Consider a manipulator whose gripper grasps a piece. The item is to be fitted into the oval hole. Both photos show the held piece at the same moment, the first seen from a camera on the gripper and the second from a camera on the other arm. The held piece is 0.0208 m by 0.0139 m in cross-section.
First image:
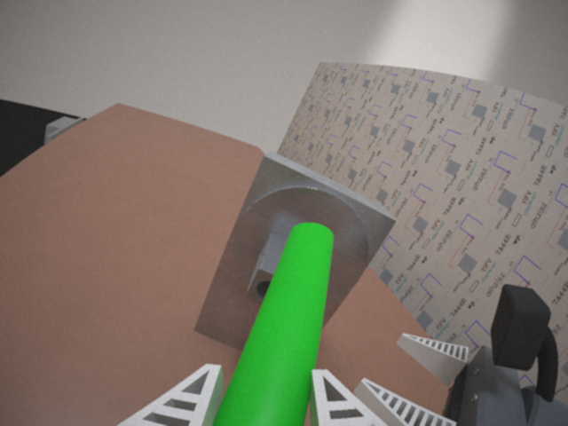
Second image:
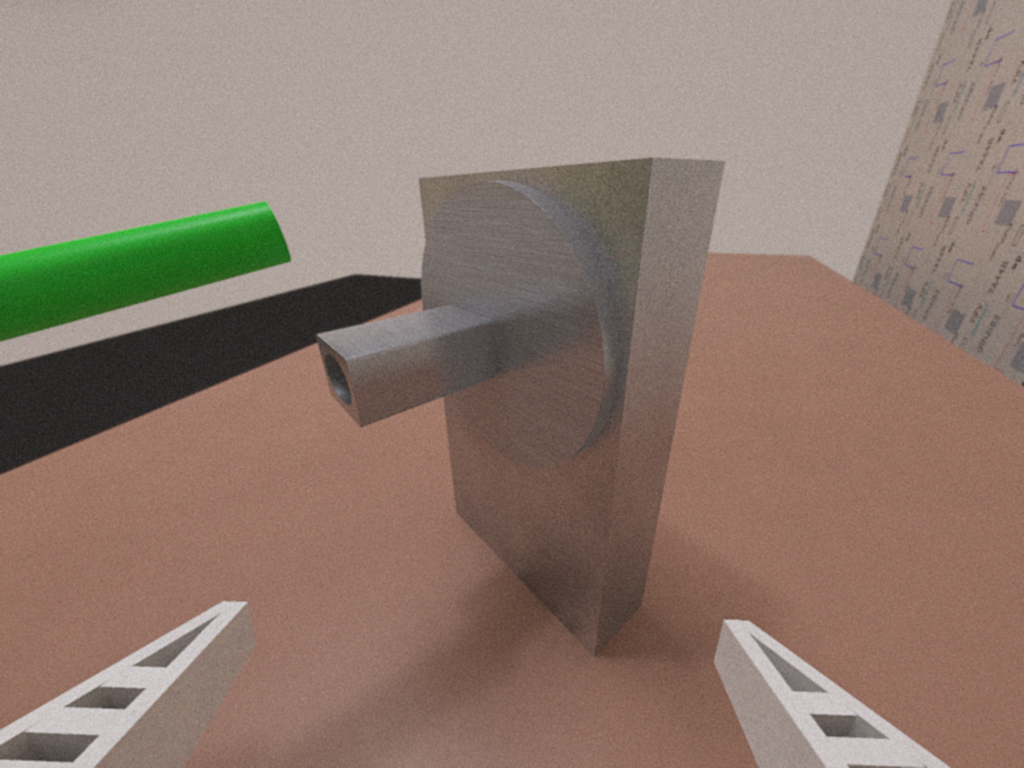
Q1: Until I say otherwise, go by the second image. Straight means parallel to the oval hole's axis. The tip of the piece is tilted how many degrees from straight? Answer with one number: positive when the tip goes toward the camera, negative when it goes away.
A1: +6°
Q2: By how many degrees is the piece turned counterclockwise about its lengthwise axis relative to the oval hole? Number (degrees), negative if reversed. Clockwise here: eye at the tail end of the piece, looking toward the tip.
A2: 23
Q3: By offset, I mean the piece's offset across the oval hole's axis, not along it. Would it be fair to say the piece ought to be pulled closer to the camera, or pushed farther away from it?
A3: pushed
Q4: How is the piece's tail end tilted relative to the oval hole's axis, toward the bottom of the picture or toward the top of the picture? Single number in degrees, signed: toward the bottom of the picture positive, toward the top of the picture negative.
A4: 8
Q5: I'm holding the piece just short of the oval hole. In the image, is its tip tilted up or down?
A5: Up
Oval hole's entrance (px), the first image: (275, 293)
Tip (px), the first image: (312, 235)
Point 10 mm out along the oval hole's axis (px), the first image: (273, 304)
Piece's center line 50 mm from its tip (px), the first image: (292, 311)
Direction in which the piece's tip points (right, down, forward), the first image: [0.22, -0.45, 0.86]
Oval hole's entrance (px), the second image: (337, 379)
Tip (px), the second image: (278, 233)
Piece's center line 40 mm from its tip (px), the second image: (74, 282)
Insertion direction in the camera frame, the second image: [0.77, -0.29, 0.57]
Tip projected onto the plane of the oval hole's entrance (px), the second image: (302, 231)
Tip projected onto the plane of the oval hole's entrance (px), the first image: (311, 231)
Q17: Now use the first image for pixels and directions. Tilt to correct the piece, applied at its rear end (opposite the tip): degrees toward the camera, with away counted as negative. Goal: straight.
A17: 8°
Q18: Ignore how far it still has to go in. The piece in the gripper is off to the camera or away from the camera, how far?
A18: To the camera, 40.5 mm.
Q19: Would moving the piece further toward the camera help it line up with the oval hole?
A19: No
